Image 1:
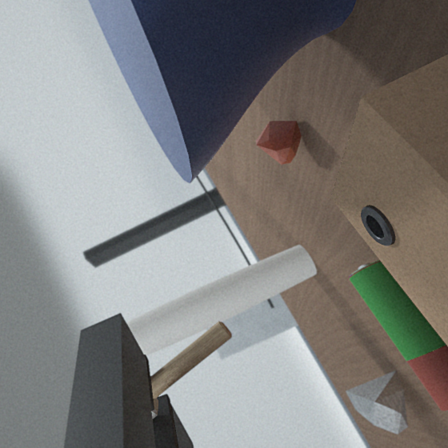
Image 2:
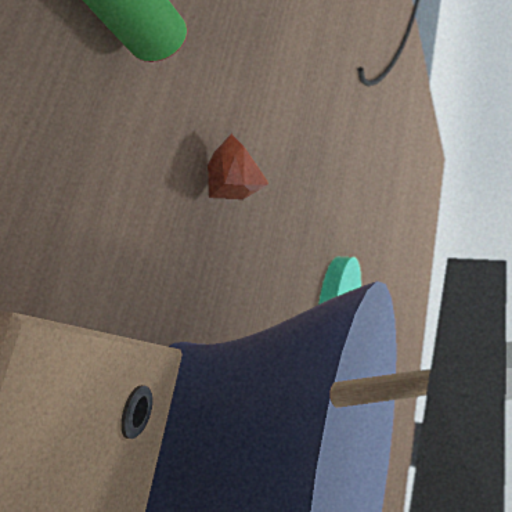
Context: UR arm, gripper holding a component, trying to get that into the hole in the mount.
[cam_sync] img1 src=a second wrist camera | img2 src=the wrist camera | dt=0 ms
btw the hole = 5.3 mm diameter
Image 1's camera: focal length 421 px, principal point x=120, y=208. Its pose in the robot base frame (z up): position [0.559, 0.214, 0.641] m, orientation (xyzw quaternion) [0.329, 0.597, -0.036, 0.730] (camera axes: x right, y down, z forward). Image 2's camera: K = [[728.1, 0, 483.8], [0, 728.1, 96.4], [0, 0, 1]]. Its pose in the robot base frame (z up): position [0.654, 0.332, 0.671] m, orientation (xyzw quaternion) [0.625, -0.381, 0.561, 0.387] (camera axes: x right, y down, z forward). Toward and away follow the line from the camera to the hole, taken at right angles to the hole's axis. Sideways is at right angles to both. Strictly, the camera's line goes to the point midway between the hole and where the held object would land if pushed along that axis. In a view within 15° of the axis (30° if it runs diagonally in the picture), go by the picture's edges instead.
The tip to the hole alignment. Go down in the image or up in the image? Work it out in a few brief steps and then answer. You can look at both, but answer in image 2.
Tip at x=334, y=395, hole at x=141, y=412
Gap along the axis ≈ 36.3 mm
Pushed straight in, it lands at x=136, y=377
Its miss has a component of 34.1 px up in the image
Scale that way ≈ 6.1 px/mm
Offset = 34.1 / 6.1 = 5.6 mm
=> Down
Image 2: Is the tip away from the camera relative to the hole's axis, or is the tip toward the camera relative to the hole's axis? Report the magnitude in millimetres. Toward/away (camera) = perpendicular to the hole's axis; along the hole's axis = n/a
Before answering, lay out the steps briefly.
Image 2: tip at x=334, y=395, hole at x=141, y=412
Image 1: tip at x=226, y=328, hole at x=374, y=227
Let g be the gap along the axis, d the offset away from image 2's camera, and s the offset downward in image 2
s ≈ -5.6 mm
In image 2 it looks 30.5 mm out along the axis: 0.9 g + 0.43 d + 0.01 s = 30.5
In image 1 it looks 6.2 mm across the axis (down is positive): -0.97 d - 0.26 s = 6.2
Solving: g = 36.3 mm, d = -4.9 mm
=> 4.9 mm toward
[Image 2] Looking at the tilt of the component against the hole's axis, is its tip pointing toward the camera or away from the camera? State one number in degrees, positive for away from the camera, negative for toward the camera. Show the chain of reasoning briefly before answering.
If it were straight, the component would be seen about 77° from end-on
It's seen about 66° from end-on
Its tail end leans 77 - 66 = 11° toward the camera, so its tip points away from the camera
=> 11
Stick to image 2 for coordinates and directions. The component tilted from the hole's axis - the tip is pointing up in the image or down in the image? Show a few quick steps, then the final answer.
Tip at x=334, y=395
30 mm back along its center line: x=498, y=372
If it were straight, that would be at x=503, y=409
The difference has a component of 35.1 px up in the image
At about 6.25 px/mm, that's 35.1 / 6.25 = 5.6 mm
Its tail end leans asin(5.6 / 30) = 11° that way, so its tip points down in the image
=> Down
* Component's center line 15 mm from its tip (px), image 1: x=174, y=370
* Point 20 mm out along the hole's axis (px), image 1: x=284, y=268
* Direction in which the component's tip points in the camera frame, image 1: [0.74, -0.66, -0.12]
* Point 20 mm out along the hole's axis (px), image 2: x=246, y=421
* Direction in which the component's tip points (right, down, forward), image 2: [-0.97, 0.20, 0.17]
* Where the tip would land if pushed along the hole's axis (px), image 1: x=383, y=256
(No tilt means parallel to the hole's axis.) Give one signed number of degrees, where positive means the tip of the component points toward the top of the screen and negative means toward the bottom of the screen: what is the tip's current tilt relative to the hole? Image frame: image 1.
13
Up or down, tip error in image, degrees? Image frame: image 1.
Up 13°
